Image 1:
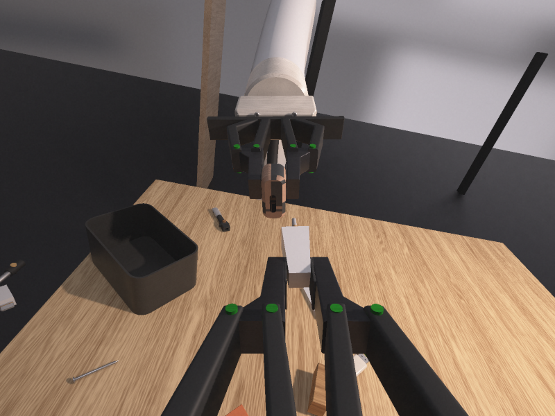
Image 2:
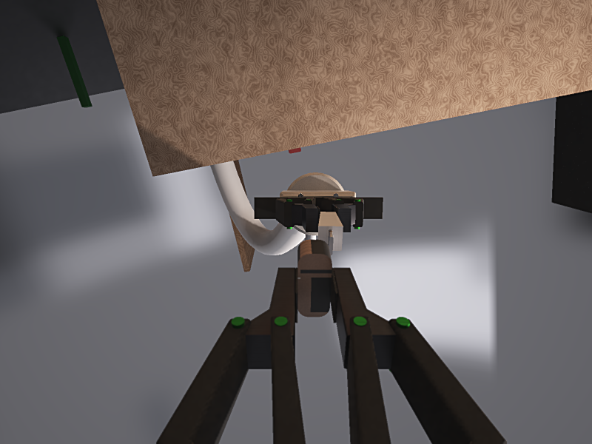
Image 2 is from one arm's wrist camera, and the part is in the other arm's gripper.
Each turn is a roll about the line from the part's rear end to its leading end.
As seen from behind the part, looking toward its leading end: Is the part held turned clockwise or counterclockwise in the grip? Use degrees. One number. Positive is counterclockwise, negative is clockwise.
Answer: 0
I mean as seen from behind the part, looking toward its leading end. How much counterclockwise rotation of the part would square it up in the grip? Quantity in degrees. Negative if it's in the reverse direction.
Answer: 0
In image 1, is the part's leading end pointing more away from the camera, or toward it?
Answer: Away
